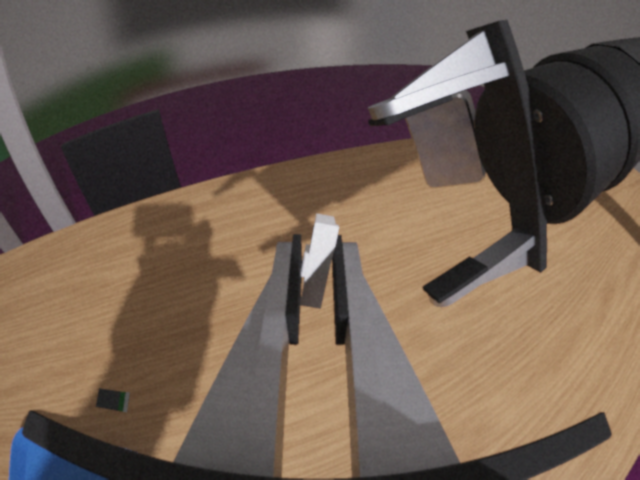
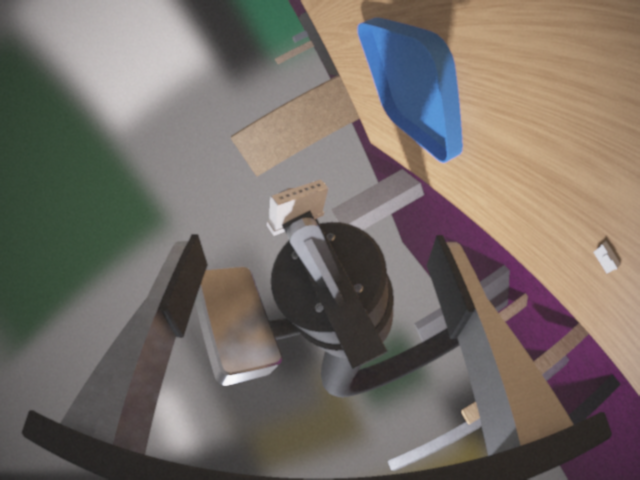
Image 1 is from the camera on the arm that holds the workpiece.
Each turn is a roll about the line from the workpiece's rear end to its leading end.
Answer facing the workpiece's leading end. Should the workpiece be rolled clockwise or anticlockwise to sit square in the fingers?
Clockwise
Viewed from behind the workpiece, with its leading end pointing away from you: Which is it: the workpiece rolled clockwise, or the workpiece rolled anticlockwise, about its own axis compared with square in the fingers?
Clockwise
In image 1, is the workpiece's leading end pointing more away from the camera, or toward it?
Away
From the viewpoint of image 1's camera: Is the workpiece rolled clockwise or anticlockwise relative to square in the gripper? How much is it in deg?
Clockwise, 10.4°
